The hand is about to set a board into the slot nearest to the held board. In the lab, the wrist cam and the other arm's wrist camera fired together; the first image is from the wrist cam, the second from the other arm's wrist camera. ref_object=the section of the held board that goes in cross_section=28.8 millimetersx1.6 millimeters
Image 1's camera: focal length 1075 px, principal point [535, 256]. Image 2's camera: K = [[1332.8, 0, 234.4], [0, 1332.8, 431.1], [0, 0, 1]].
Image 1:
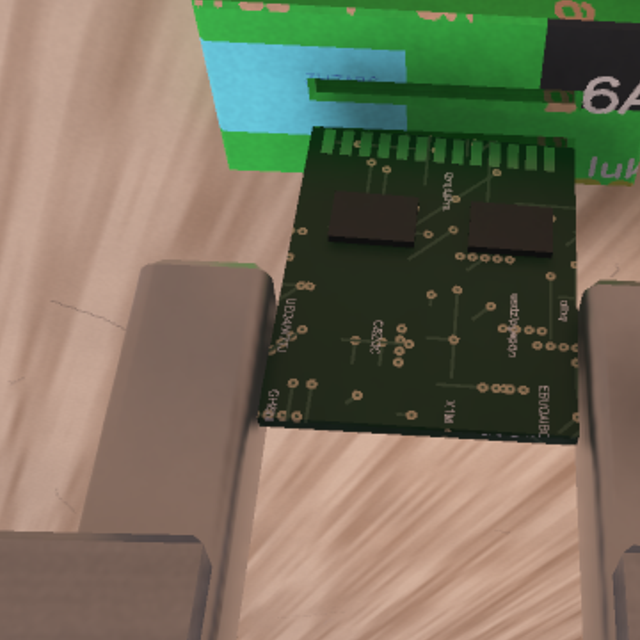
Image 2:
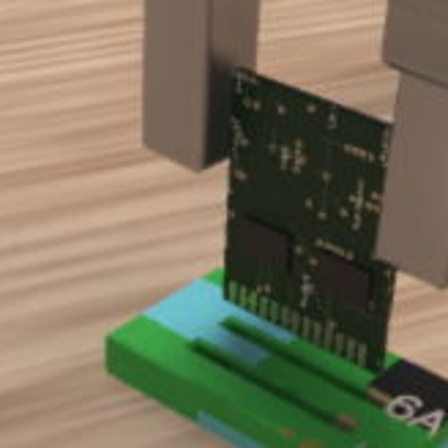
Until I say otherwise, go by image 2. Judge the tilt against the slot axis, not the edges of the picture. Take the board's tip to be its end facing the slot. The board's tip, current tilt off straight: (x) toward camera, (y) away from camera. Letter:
x
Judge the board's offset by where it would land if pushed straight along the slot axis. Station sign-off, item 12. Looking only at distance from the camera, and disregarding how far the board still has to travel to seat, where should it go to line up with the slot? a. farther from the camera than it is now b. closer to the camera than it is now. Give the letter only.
a
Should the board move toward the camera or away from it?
away
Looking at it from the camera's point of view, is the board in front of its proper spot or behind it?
front
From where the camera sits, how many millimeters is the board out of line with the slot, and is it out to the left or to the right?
0.8 mm, to the left
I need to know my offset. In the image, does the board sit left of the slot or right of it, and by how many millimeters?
Left of it, 0.8 mm
